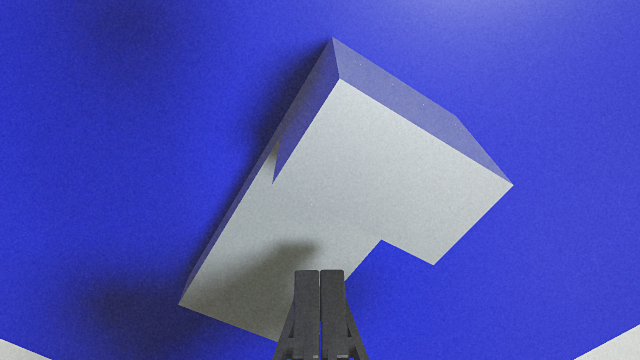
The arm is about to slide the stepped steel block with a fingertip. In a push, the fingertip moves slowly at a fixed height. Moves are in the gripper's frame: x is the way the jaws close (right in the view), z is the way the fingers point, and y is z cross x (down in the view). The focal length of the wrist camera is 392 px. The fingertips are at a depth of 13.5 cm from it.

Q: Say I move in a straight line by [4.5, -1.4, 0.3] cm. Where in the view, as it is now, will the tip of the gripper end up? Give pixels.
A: [456, 240]

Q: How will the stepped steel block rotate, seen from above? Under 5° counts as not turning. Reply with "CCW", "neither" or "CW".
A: neither

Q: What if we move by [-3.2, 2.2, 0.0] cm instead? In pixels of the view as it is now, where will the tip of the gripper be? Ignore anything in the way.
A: [236, 310]

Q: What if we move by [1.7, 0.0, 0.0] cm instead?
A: [368, 274]

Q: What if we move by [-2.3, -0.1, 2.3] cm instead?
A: [258, 223]

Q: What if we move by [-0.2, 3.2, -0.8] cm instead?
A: [316, 342]

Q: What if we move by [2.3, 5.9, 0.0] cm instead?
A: [371, 352]

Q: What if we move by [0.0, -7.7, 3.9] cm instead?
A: [316, 5]
